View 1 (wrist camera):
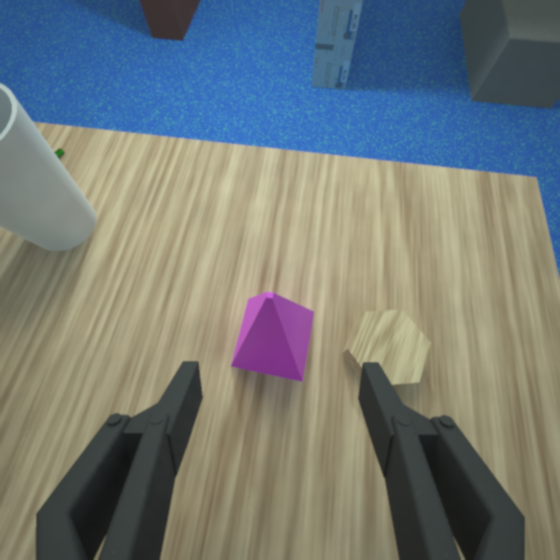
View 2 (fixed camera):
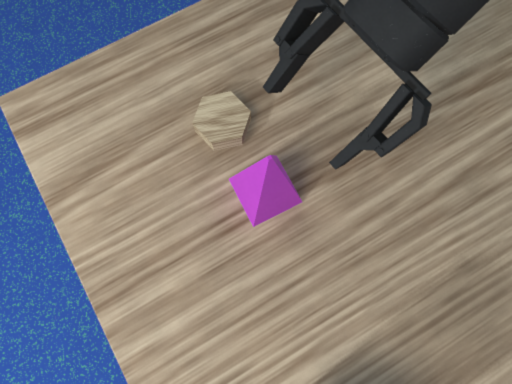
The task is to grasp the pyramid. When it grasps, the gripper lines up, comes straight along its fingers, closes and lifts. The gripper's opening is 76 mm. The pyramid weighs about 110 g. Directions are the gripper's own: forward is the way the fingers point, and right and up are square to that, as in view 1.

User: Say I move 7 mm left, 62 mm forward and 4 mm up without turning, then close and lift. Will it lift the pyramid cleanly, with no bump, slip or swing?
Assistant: Yes.

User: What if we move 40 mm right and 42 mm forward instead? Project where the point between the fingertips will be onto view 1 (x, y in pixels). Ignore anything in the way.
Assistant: (347, 333)

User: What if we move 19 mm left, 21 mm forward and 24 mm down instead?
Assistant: (247, 389)

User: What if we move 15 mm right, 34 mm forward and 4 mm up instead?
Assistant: (307, 334)

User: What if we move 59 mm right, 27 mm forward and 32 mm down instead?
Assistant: (379, 392)
